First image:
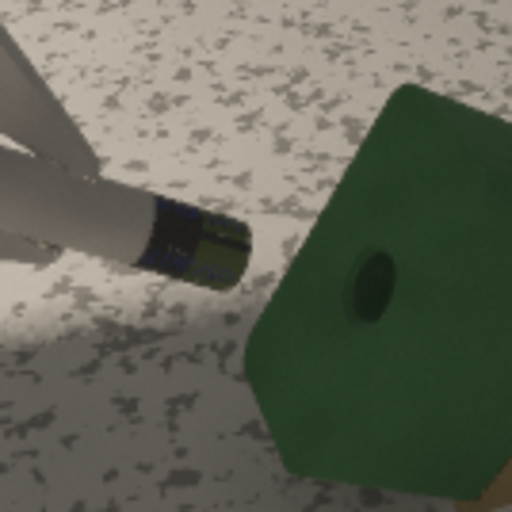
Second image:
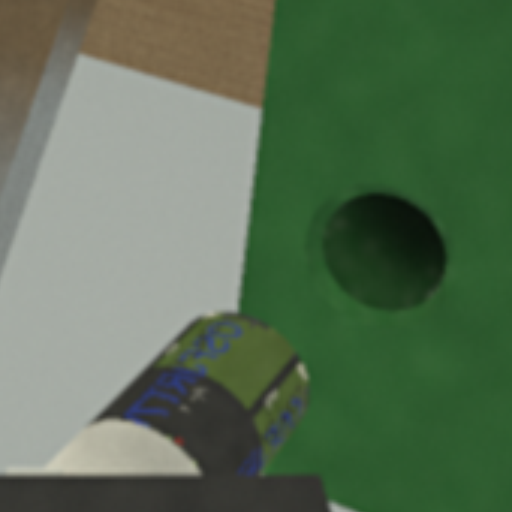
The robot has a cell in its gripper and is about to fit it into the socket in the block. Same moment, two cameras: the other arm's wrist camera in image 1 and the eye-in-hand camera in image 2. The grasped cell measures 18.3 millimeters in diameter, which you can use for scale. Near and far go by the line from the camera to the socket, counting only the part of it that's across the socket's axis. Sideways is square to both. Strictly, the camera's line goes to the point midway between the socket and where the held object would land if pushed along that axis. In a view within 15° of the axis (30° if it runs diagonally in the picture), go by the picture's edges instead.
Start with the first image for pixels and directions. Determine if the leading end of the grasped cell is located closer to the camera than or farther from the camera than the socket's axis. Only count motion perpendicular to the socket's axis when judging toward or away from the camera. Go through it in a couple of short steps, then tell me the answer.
The first image: tip at (234, 257), socket at (368, 285)
The second image: tip at (240, 376), socket at (377, 258)
Let g be the gap along the axis, d the offset away from the first image's camera, and s the offset downward in the first image
s ≈ 1.6 mm
In the first image it looks 33.3 mm out along the axis: 0.83 g + 0.56 d = 33.3
In the second image it looks 21.5 mm out along the axis: 0.53 g - 0.72 d - 0.44 s = 21.5
Solving: g = 40.7 mm, d = -0.9 mm
Answer: Closer

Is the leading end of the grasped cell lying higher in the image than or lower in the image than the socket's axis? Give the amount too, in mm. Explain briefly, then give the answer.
Tip at (234, 257), socket at (368, 285)
Gap along the axis ≈ 40.9 mm
Pushed straight in, it lands at (368, 292)
Its miss has a component of 6.1 px down in the image
Scale that way ≈ 3.82 px/mm
Offset = 6.1 / 3.82 = 1.6 mm
Answer: Lower, 1.6 mm

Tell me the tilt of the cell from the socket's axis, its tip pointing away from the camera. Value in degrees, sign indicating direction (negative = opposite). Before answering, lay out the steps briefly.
If it were straight, the cell would be seen about 62° from end-on
It's seen about 65° from end-on
Its tail end leans 65 - 62 = 3° farther from the camera, so its tip points closer to the camera
Answer: -3

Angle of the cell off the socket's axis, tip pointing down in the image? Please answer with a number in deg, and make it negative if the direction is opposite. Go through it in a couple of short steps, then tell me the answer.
Tip at (234, 257)
50 mm back along its center line: (44, 200)
If it were straight, that would be at (45, 207)
The difference has a component of 7.3 px up in the image
At about 4.41 px/mm, that's 7.3 / 4.41 = 1.7 mm
Its tail end leans asin(1.7 / 50) = 2° that way, so its tip points down in the image
Answer: 2
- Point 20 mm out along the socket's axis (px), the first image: (305, 269)
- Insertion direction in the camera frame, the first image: [0.84, 0.21, 0.50]
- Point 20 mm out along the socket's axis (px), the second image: (321, 315)
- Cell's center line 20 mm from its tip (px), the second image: (165, 462)
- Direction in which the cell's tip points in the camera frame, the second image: [0.54, -0.47, 0.69]
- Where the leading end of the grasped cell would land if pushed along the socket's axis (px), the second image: (368, 249)
